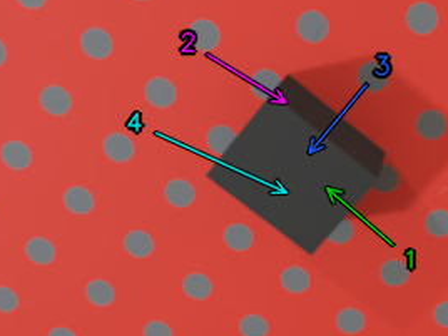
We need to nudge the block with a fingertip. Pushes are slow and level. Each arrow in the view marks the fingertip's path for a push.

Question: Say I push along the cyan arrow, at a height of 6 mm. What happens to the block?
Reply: It slides, and turns counterclockwise by about 40° (seen from above).

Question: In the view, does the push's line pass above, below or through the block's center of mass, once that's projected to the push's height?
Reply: Below it
